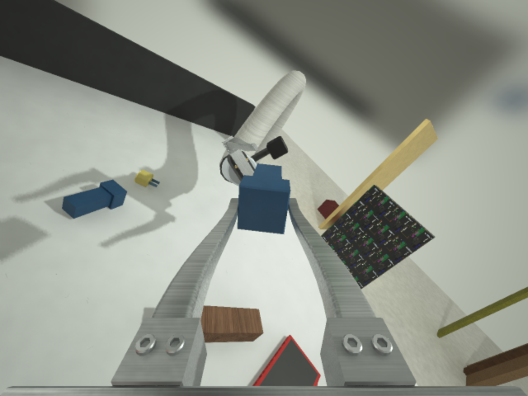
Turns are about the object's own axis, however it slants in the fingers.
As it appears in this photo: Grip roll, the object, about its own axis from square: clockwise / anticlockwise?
clockwise
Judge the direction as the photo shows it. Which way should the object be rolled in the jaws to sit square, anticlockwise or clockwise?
anticlockwise
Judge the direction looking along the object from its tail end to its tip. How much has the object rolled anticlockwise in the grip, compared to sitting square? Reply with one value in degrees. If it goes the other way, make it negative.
-5.1
